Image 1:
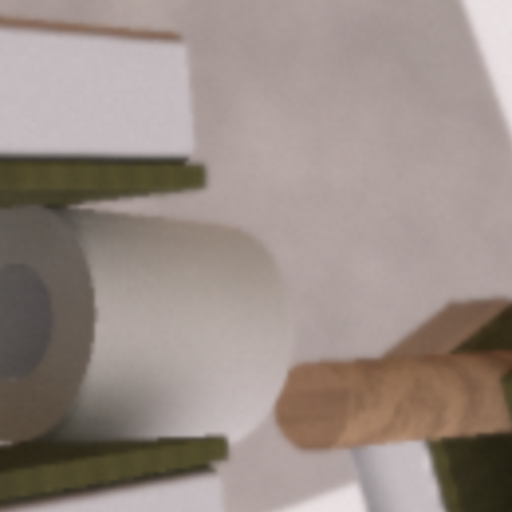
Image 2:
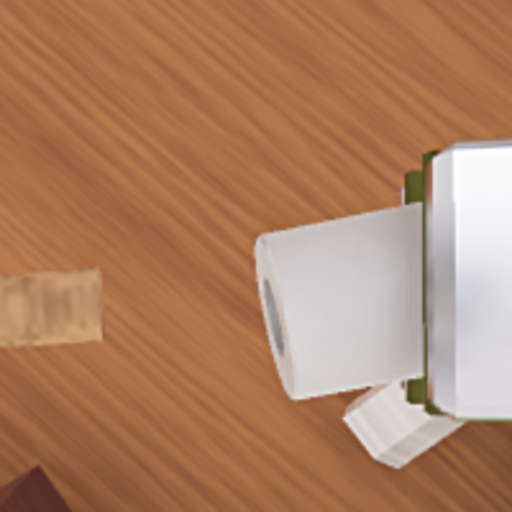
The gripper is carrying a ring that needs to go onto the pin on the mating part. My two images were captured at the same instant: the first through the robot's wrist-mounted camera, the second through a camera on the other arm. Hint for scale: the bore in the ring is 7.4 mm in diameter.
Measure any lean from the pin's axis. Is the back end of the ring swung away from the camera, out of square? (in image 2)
Yes
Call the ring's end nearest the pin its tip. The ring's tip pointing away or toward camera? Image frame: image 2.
toward
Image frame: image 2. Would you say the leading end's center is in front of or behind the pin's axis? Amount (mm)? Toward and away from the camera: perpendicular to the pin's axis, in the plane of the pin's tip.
Behind, 5.3 mm
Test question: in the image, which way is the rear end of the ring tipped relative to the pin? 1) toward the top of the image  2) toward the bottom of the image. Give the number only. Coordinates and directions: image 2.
1
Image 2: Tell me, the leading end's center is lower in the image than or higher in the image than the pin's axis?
Lower
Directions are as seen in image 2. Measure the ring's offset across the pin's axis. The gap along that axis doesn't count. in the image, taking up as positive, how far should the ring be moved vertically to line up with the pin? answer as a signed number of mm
+2.2 mm
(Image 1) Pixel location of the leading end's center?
(213, 336)
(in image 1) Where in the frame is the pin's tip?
(311, 406)
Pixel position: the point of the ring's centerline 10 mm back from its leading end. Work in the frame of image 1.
(104, 328)
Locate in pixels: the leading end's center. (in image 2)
(274, 318)
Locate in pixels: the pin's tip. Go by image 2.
(101, 304)
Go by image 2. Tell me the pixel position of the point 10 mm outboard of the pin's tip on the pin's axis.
(219, 296)
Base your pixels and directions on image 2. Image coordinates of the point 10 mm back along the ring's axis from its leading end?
(391, 295)
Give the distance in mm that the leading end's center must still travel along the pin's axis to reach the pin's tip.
14.5 mm
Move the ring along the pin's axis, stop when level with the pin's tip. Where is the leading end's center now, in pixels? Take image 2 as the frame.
(107, 328)
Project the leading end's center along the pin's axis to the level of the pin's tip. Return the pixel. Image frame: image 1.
(331, 331)
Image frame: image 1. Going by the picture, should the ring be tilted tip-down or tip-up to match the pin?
tip-up
